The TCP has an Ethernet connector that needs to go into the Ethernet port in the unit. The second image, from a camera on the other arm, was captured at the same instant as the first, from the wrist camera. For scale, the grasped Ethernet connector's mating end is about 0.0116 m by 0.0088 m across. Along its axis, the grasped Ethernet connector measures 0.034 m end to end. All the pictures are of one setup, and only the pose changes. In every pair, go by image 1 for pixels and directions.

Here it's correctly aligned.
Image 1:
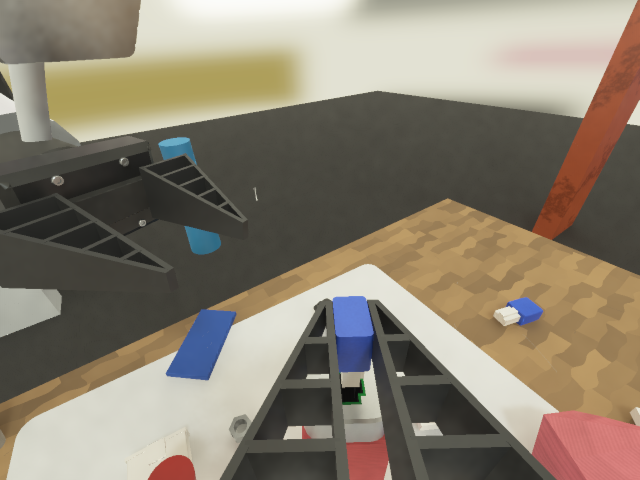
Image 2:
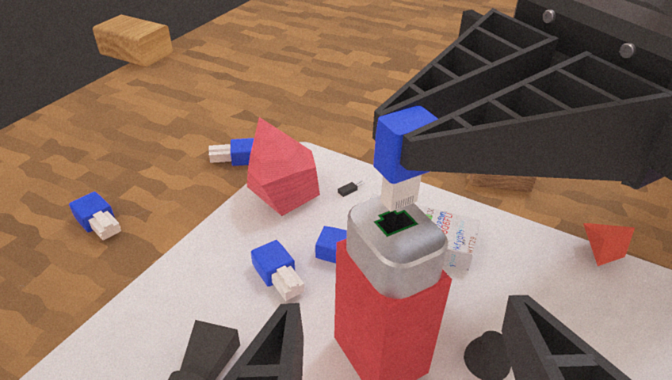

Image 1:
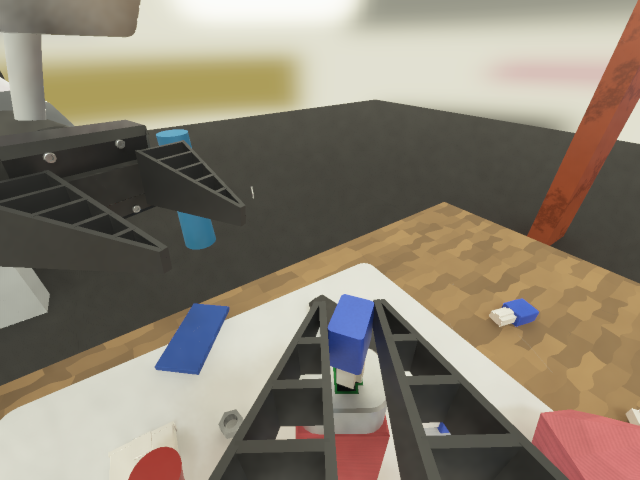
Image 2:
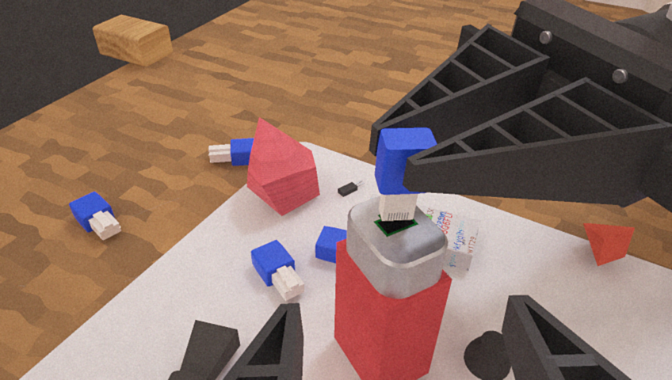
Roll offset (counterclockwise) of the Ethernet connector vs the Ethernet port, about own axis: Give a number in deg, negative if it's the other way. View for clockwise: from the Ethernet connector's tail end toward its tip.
-22.5
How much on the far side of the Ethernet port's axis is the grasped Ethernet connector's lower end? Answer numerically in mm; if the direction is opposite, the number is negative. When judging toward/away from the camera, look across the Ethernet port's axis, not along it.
0
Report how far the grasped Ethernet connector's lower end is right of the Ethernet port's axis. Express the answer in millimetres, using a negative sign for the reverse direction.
1

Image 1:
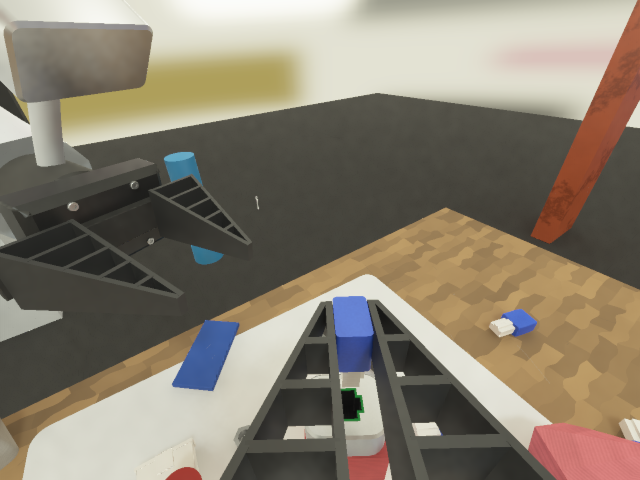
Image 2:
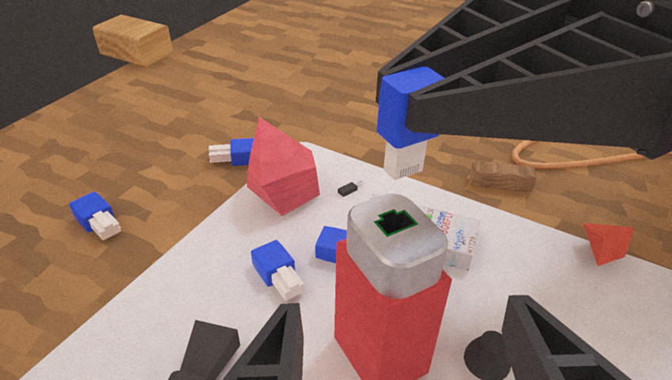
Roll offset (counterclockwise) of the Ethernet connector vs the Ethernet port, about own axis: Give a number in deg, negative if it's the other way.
0.0
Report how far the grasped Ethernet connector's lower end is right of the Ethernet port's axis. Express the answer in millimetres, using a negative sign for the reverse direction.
0
